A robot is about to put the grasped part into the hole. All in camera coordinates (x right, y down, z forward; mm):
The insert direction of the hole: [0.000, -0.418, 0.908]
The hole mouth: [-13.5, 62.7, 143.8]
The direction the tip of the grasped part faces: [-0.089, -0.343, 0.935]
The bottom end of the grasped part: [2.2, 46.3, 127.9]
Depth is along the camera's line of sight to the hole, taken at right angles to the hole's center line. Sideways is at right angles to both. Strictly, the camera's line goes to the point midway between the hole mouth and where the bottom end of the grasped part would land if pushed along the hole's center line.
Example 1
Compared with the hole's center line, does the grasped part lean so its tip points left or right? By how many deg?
left, 5°
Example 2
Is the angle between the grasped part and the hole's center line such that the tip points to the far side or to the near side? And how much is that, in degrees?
far side, 5°
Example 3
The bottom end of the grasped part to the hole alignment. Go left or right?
left
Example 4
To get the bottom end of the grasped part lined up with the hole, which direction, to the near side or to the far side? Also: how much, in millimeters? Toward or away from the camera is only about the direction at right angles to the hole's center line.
far side, 22.3 mm
